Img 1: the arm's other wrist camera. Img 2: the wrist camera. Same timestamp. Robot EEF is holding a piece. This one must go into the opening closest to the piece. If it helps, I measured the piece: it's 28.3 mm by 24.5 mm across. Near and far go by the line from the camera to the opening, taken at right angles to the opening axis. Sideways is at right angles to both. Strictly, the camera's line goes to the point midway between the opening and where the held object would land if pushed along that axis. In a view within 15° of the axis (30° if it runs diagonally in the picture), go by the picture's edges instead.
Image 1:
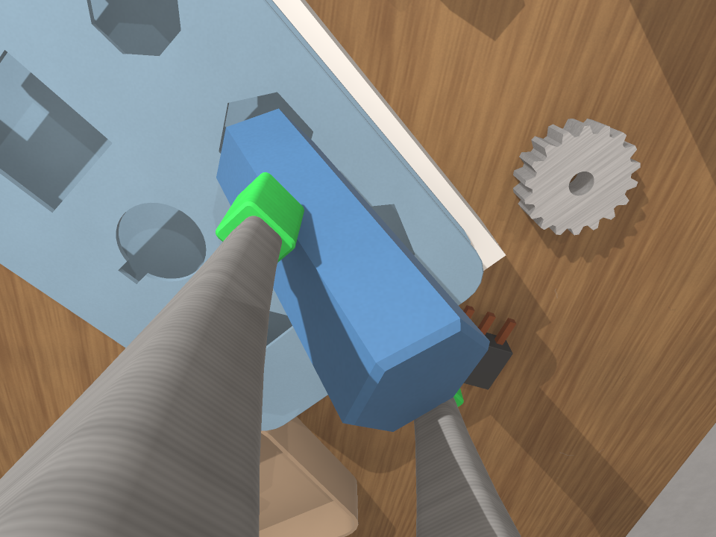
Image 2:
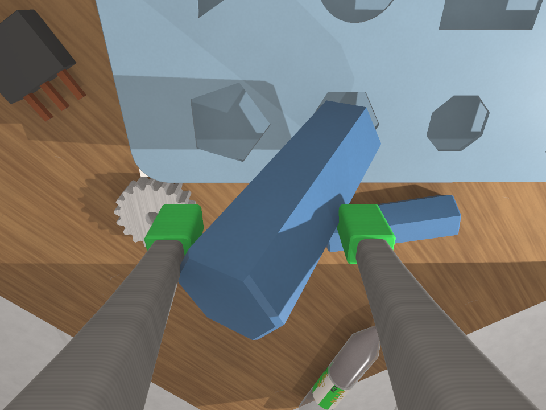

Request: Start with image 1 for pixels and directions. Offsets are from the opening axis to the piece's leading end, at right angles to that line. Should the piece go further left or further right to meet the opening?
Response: left
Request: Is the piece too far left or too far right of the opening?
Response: right
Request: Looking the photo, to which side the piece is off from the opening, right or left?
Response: Right
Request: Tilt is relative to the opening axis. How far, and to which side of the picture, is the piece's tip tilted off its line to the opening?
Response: 26° to the left
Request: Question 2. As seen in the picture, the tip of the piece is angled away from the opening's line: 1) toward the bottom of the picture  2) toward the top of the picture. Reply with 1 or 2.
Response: 2
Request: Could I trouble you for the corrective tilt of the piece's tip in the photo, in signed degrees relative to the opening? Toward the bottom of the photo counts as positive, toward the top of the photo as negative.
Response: +14°
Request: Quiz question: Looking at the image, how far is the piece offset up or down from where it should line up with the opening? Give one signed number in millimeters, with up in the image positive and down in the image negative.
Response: -1.5 mm
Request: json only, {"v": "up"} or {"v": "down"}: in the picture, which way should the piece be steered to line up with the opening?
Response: {"v": "up"}
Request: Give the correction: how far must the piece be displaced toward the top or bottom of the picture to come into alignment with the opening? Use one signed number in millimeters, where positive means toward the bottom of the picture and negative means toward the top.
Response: -1.5 mm
